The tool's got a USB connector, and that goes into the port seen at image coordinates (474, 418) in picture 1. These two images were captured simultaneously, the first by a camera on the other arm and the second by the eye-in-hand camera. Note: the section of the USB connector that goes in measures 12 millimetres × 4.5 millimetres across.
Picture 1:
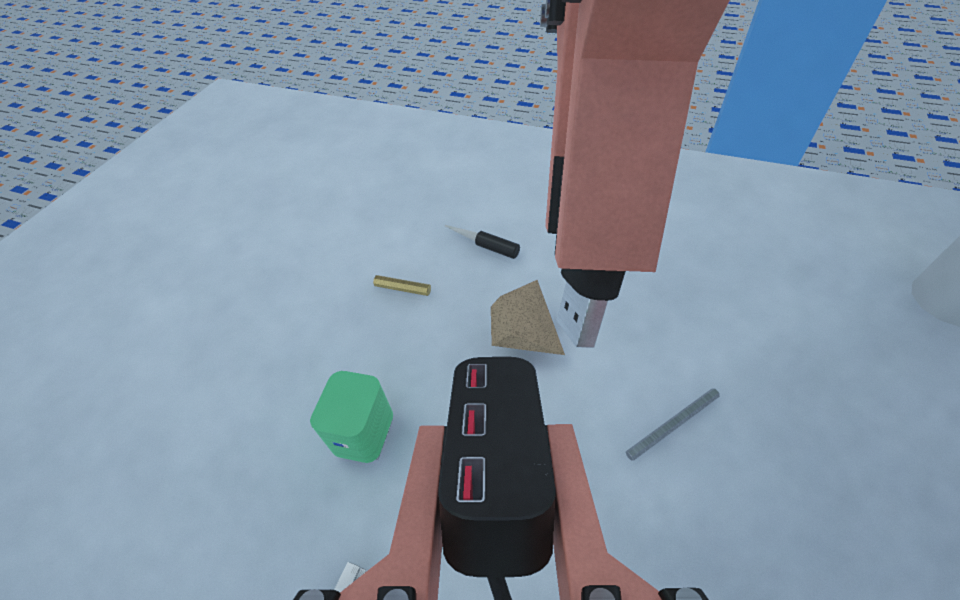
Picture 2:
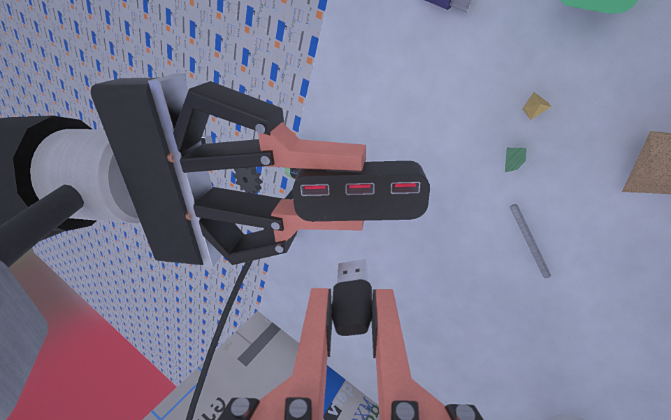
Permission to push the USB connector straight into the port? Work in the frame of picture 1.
No. Swing the USB connector's back end 11 deg left, pivoting on its tip. Turn it 14 deg clockwise, as seen from its back end. Move the USB connector 23.6 mm left and 2.4 mm farther from the camera. Then push it straight in.

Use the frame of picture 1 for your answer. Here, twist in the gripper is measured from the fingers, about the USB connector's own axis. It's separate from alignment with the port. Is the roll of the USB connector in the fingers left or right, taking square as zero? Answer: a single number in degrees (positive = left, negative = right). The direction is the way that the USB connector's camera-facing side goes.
-16

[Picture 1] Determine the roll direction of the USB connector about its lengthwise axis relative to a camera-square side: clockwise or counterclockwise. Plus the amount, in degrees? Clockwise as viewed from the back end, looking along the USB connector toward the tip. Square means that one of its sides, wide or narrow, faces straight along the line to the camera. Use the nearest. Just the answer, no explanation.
counterclockwise, 30 deg
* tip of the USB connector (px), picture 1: [574, 334]
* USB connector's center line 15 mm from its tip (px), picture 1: [591, 273]
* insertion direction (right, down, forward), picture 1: [0.02, 0.92, 0.38]
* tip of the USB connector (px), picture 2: [353, 264]
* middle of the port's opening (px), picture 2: [359, 189]
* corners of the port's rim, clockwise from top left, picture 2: [346, 184], [373, 183], [373, 193], [346, 194]
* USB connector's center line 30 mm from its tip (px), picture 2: [351, 327]
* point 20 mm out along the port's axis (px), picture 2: [361, 210]
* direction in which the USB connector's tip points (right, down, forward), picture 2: [0.05, -0.65, 0.76]
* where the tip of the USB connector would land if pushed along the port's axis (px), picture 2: [352, 231]
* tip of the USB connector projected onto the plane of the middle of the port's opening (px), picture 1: [569, 427]

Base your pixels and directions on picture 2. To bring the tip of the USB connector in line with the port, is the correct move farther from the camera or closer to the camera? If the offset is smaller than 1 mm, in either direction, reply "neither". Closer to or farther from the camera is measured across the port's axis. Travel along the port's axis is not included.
closer

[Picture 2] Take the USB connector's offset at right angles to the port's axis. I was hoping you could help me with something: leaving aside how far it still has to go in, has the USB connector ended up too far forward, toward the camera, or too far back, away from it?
back
